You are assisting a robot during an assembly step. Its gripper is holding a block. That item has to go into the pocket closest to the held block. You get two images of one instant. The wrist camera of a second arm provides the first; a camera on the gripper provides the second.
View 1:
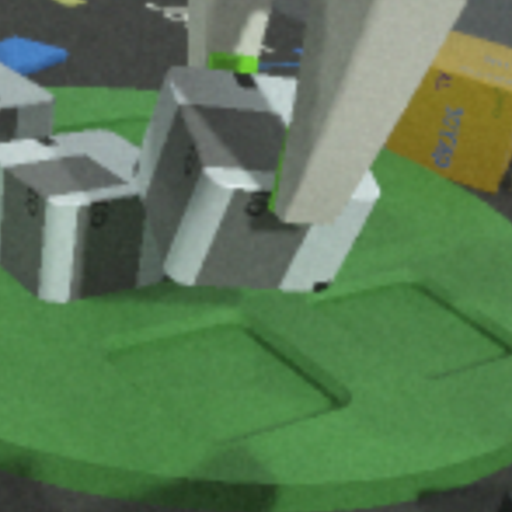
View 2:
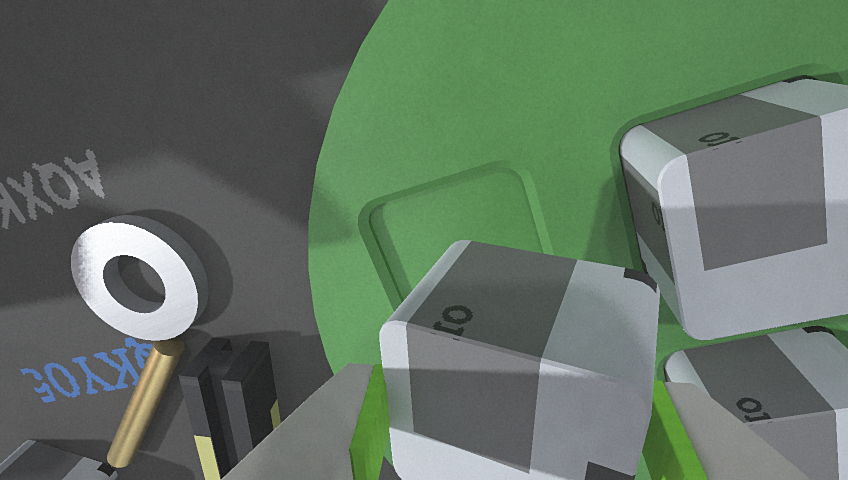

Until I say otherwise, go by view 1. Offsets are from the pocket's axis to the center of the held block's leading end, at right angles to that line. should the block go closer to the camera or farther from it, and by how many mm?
closer to the camera, 14.4 mm

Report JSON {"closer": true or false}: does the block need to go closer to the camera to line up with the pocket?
{"closer": true}

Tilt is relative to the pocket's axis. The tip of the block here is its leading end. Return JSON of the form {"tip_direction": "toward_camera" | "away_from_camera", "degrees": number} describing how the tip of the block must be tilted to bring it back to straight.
{"tip_direction": "toward_camera", "degrees": 15}

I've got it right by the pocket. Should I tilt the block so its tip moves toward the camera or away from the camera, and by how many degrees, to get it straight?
Tip toward the camera, 15°

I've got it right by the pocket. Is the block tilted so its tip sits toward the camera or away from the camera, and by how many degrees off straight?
Tip away from the camera, 15°

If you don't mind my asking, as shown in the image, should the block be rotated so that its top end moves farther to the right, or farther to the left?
Its top end should move 11° farther to the left.

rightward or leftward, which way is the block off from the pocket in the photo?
leftward

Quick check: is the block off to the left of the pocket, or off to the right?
It's off to the left.

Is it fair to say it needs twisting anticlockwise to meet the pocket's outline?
Yes
